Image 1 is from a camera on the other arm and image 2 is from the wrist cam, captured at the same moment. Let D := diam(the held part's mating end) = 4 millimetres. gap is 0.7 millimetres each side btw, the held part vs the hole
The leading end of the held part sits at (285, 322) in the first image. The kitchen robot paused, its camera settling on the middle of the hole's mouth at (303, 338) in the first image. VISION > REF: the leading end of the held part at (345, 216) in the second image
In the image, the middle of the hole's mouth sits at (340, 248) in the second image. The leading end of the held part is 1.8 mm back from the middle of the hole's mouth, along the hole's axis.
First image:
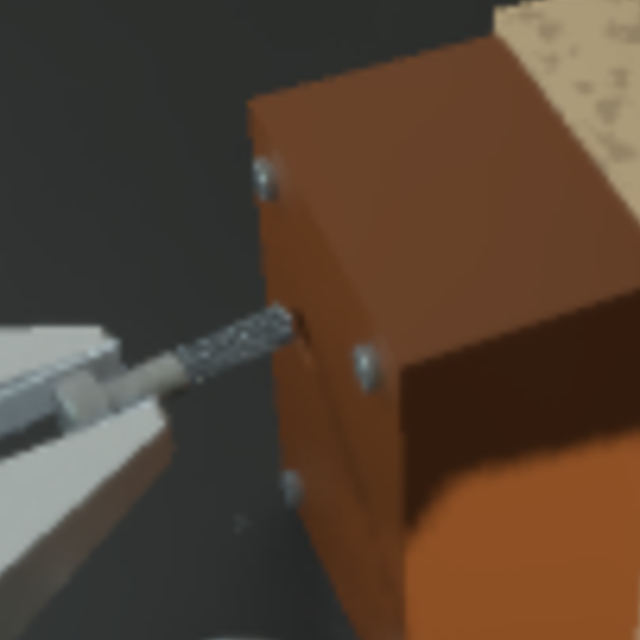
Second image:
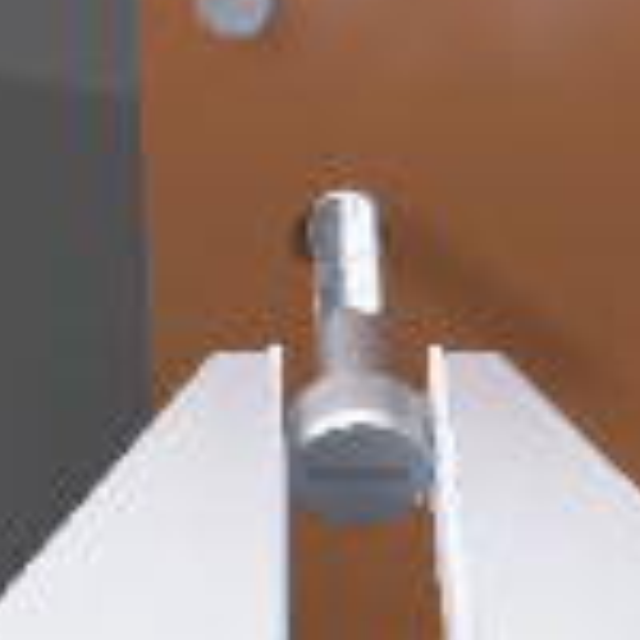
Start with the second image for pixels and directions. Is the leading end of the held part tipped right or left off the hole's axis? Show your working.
Leading end at (345, 216)
20 mm back along its center line: (357, 447)
If it were straight, that would be at (295, 441)
The difference has a component of 61.9 px right
At about 20.04 px/mm, that's 61.9 / 20.04 = 3.1 mm
Its back end leans asin(3.1 / 20) = 9° that way, so its leading end points left
=> Left

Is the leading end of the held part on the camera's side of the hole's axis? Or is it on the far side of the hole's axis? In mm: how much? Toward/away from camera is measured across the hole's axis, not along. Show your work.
The second image: leading end at (345, 216), hole at (340, 248)
The first image: leading end at (285, 322), hole at (303, 338)
Let g be the gap along the axis, d the offset away from the second image's camera, and s the offset to the right in the second image
s ≈ -0.1 mm
In the second image it looks -1.8 mm out along the axis: 0.58 g + 0.81 d = -1.8
In the first image it looks 1.2 mm out along the axis: 0.98 g + 0.17 d - 0.11 s = 1.2
Solving: g = 1.8 mm, d = -3.5 mm
=> Camera's side, 3.5 mm
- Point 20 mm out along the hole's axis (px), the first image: (98, 403)
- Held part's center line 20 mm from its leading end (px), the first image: (88, 412)
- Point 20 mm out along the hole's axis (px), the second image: (292, 469)
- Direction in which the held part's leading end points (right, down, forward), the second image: [0.00, -0.68, 0.74]
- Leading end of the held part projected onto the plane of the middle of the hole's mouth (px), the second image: (349, 199)
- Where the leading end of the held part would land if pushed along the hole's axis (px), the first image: (303, 316)
